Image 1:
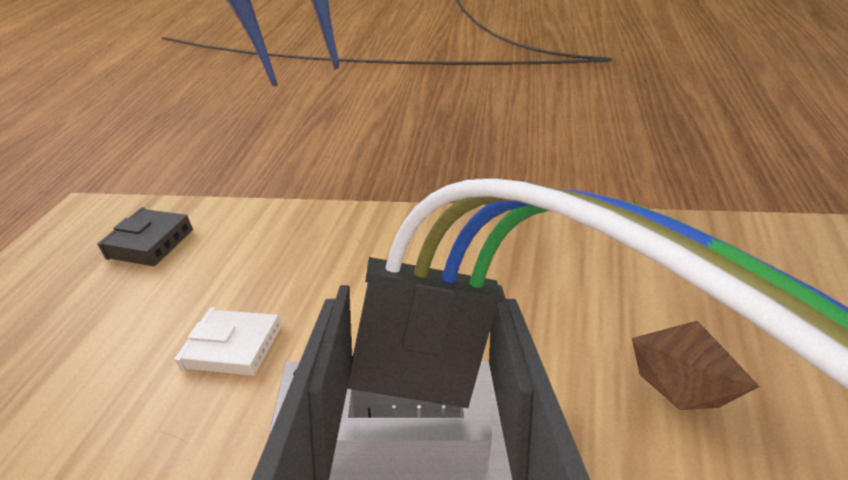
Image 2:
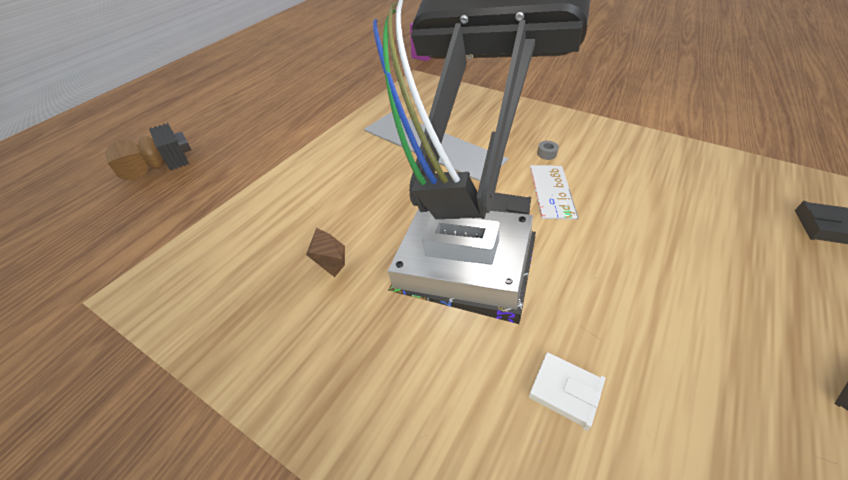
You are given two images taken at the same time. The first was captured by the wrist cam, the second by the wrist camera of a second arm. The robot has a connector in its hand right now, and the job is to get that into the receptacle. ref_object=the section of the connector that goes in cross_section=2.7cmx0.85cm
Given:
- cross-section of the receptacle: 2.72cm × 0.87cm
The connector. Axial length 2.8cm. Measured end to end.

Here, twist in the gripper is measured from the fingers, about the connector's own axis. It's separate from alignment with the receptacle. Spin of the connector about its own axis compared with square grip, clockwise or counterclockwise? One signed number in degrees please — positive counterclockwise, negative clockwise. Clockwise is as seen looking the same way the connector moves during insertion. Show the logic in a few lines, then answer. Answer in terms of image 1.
Across its leading end, its midline runs from (348, 378) to (466, 398)
Square in the fingers, that would run from (348, 377) to (466, 399)
So it's rolled about 2° counterclockwise
Answer: 2
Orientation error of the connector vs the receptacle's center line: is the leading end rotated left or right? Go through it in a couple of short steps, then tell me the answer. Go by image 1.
Leading end at (408, 388)
20 mm back along its center line: (426, 310)
If it were straight, that would be at (406, 324)
The difference has a component of 20.6 px right
At about 4.76 px/mm, that's 20.6 / 4.76 = 4.3 mm
Its rear end leans asin(4.3 / 20) = 12° that way, so its leading end points left
Answer: left
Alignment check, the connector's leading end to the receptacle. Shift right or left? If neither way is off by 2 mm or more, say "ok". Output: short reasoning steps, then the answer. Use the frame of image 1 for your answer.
Leading end at (408, 388), receptacle at (406, 402)
Gap along the axis ≈ 9.9 mm
Pushed straight in, it lands at (408, 416)
Its miss has a component of 2.0 px right
Scale that way ≈ 4.22 px/mm
Offset = 2.0 / 4.22 = 0.5 mm
Answer: ok
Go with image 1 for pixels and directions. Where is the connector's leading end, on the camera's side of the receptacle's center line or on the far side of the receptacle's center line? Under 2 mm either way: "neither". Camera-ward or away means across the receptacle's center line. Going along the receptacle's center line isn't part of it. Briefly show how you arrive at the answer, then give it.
Image 1: leading end at (408, 388), receptacle at (406, 402)
Image 2: leading end at (459, 212), receptacle at (460, 230)
Let g be the gap along the axis, d the offset away from image 1's camera, and s the offset to the right in image 1
s ≈ 0.5 mm
In image 1 it looks 3.1 mm out along the axis: 0.62 g + 0.79 d = 3.1
In image 2 it looks 9.8 mm out along the axis: 0.73 g - 0.66 d + 0.2 s = 9.8
Solving: g = 9.8 mm, d = -3.8 mm
Answer: camera's side
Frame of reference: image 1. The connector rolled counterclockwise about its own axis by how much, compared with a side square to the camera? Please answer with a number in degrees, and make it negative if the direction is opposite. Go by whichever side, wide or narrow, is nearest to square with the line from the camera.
8
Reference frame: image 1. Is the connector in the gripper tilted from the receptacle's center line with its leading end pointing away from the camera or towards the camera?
towards
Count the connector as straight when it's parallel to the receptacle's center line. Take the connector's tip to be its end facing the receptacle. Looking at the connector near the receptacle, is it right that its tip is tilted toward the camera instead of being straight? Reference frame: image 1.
Yes
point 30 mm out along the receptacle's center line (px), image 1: (404, 311)
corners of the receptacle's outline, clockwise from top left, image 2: (438, 222), (486, 228), (483, 239), (434, 233)
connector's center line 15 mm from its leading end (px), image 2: (449, 196)
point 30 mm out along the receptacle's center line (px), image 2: (455, 186)
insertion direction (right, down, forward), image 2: [0.14, 0.71, 0.69]
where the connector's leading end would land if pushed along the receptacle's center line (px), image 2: (461, 225)
